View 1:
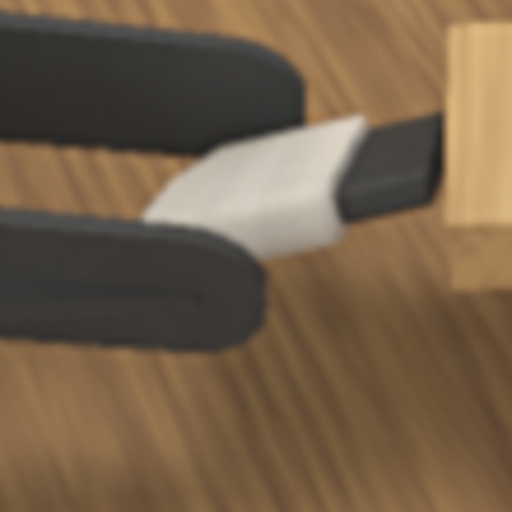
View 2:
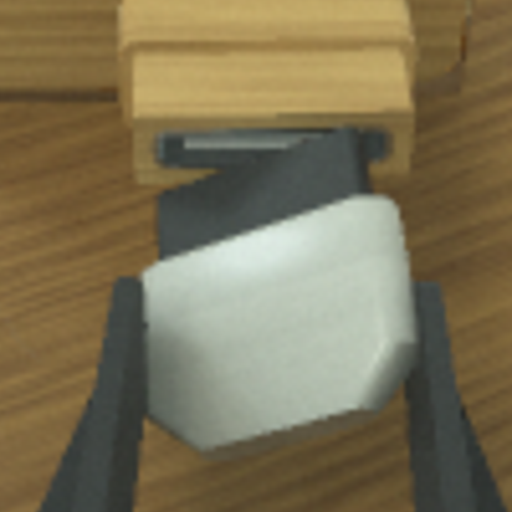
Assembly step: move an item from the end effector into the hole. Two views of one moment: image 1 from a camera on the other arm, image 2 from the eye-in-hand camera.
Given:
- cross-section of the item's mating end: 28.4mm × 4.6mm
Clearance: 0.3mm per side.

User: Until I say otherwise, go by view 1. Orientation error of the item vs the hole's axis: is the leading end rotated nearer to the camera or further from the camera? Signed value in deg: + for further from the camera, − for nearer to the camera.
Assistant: -7
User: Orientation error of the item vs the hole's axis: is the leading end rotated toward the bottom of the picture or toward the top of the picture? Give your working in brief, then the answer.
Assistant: Leading end at (442, 155)
30 mm back along its center line: (212, 207)
If it were straight, that would be at (200, 166)
The difference has a component of 41.7 px toward the bottom of the picture
At about 8.03 px/mm, that's 41.7 / 8.03 = 5.2 mm
Its rear end leans asin(5.2 / 30) = 10° that way, so its leading end points toward the top of the picture
So: up
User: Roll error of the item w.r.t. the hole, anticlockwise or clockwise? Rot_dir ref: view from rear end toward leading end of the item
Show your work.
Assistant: Across its leading end, its midline runs from (437, 137) to (447, 172)
Matched to the hole, that would run from (437, 142) to (448, 167)
So it's rolled about 28° anticlockwise
So: anticlockwise
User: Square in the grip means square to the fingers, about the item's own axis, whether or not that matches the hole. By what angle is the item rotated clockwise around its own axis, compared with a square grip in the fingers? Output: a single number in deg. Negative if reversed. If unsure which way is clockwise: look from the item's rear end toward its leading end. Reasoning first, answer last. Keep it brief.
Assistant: Across its leading end, its midline runs from (437, 137) to (447, 172)
Square in the fingers, that would run from (437, 141) to (448, 168)
So it's rolled about 26° anticlockwise
So: -26
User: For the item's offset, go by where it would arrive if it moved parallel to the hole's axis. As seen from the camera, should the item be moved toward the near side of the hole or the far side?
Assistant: near
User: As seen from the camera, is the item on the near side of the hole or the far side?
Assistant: far
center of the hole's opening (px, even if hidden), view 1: (451, 153)
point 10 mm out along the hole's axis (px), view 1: (369, 157)
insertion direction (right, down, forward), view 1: [1.00, -0.05, 0.00]
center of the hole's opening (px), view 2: (273, 148)
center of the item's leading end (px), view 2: (257, 168)
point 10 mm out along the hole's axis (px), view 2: (278, 204)
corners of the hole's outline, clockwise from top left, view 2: (158, 135), (388, 130), (385, 159), (159, 165)
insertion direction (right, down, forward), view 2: [-0.05, -0.56, 0.83]
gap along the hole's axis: 1.3 mm
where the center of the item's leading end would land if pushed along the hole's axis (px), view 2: (257, 161)
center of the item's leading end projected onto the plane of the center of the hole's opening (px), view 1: (453, 154)
